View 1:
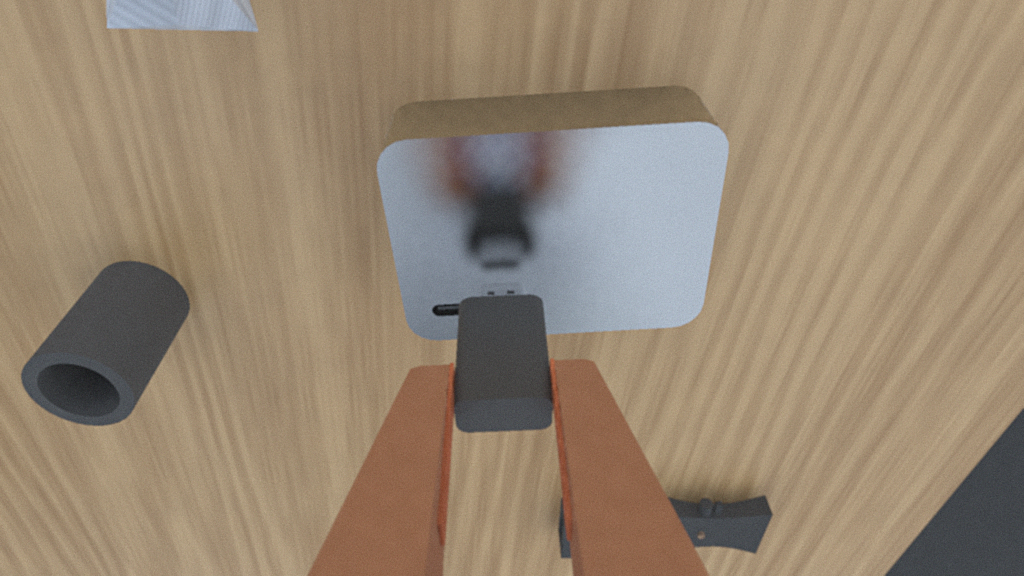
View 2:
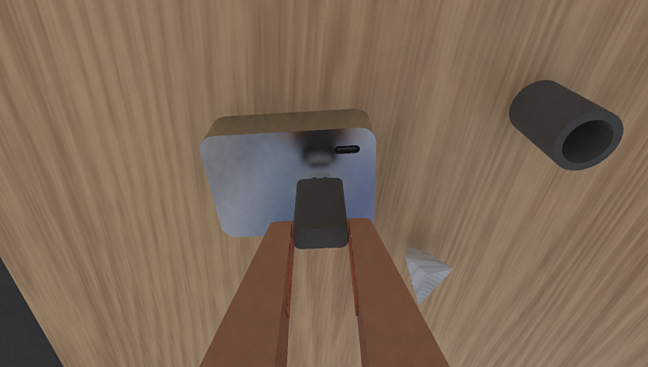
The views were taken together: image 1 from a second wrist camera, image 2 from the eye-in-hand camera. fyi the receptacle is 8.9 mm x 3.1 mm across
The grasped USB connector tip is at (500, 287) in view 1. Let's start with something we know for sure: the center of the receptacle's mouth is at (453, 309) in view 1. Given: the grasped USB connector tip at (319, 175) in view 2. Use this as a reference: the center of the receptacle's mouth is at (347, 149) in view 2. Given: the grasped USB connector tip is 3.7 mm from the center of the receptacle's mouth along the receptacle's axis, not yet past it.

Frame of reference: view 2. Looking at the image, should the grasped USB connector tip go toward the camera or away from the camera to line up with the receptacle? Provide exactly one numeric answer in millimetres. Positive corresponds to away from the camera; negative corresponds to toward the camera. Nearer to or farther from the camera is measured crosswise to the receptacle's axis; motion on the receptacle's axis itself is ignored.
-7.5

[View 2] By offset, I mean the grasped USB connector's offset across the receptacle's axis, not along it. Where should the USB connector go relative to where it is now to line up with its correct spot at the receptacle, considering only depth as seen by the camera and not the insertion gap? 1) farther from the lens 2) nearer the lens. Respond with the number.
2

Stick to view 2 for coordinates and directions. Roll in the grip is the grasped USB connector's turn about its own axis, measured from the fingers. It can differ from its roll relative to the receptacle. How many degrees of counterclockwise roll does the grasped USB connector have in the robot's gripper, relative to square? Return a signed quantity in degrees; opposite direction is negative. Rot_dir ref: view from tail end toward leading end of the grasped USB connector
0

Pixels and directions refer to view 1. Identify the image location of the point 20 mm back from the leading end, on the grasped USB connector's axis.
(502, 359)

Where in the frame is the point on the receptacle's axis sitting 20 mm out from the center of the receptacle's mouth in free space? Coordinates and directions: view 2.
(351, 180)

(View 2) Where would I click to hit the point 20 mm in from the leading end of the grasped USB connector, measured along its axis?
(320, 210)

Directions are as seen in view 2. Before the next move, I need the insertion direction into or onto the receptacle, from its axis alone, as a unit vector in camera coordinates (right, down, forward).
[-0.02, -0.55, 0.84]

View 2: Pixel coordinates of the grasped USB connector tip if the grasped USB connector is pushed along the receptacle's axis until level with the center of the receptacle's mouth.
(319, 170)

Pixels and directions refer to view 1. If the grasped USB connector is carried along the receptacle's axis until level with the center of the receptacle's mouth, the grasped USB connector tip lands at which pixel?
(500, 276)

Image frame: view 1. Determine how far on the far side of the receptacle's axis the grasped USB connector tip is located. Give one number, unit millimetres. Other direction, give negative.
-8.8
